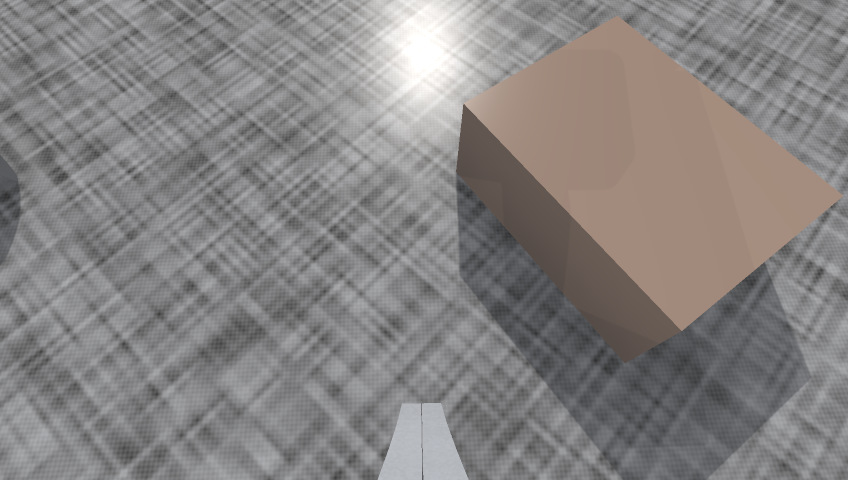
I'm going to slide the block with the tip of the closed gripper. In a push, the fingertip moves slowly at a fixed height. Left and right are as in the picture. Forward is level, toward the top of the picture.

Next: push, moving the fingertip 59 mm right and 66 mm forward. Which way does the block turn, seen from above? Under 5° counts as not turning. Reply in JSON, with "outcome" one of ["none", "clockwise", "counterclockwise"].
{"outcome": "none"}
